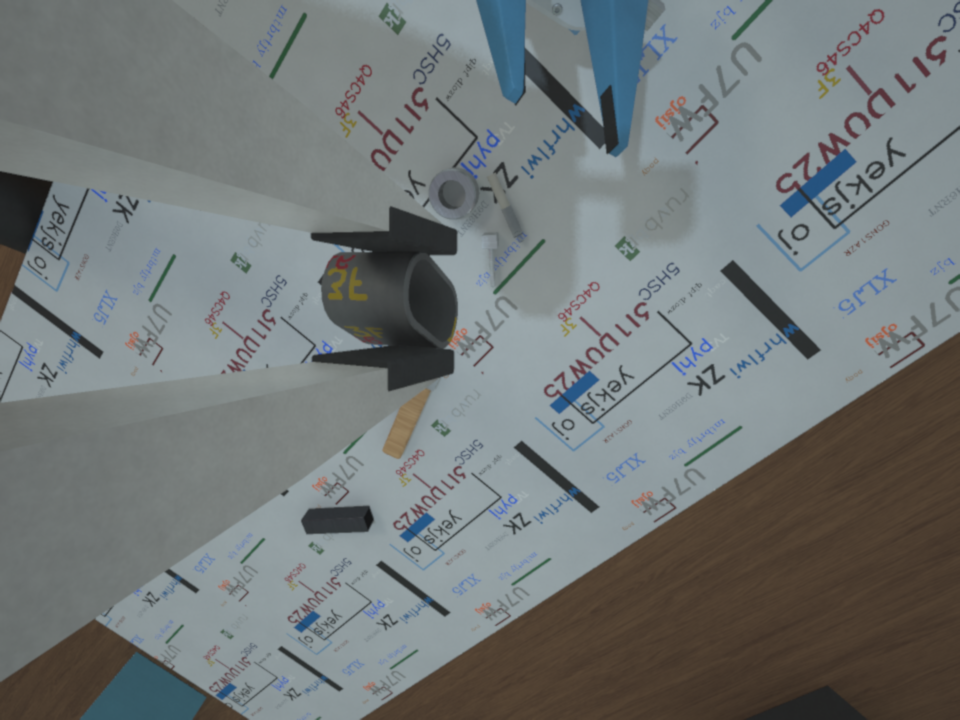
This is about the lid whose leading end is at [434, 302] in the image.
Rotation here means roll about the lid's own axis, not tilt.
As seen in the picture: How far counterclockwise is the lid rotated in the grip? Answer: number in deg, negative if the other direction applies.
-23
